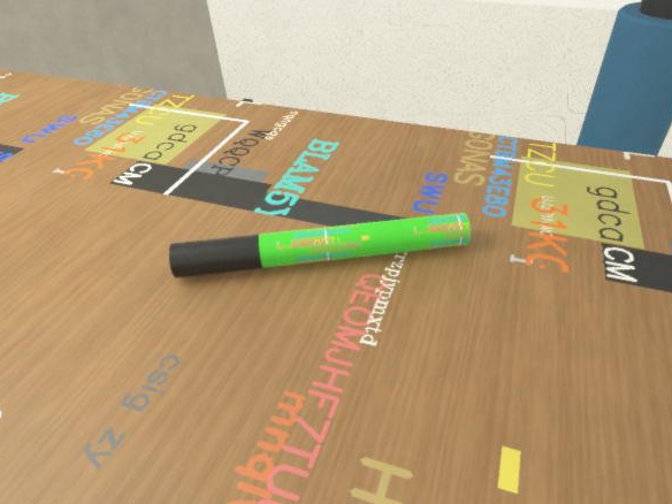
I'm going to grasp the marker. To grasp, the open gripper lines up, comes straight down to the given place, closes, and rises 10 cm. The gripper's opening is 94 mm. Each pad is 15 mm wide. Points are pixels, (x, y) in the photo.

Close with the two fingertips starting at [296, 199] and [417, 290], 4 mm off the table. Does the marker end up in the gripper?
Yes.
